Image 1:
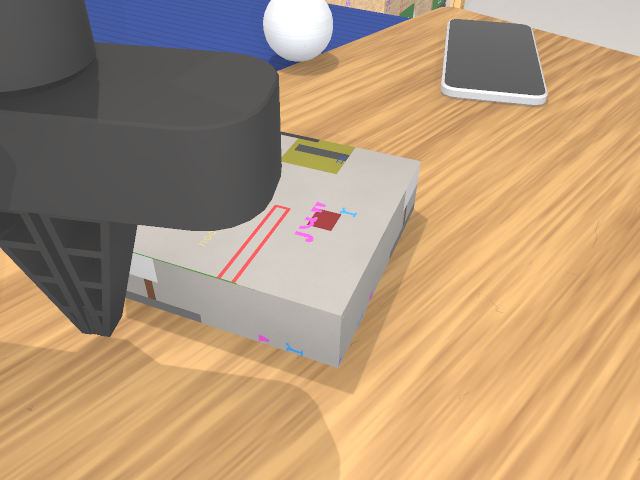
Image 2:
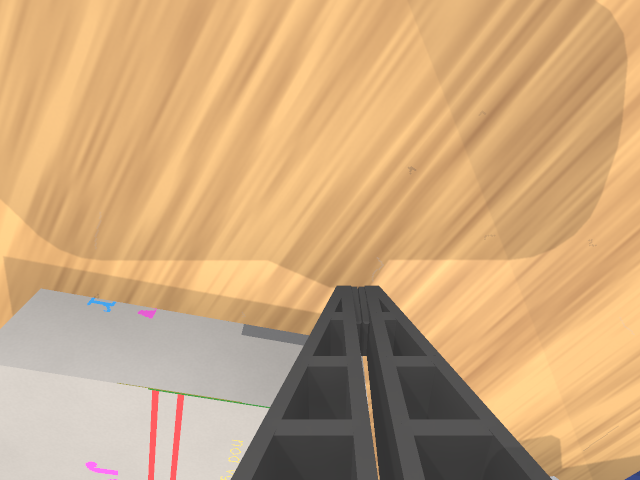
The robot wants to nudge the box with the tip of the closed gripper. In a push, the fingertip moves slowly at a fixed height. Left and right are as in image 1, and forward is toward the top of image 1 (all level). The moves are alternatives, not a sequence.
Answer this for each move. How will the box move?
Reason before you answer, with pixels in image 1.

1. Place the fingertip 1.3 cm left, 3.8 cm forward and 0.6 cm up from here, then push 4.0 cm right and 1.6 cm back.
Center of mass: [283, 224]
Path: [94, 253] to [176, 278]
Looking along the push, its line passes 5.4 cm right of the center of mass.
Pushing on the right turns it counterclockwise.
Answer: It slides, and turns counterclockwise by about 20° (seen from above).

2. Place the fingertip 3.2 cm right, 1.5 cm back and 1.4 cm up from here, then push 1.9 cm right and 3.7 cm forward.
Center of mass: [283, 224]
Path: [167, 331] to [229, 266]
The line of the push goes through the center of mass.
That leaves almost no lever to turn it.
Answer: It slides along with almost no turn.
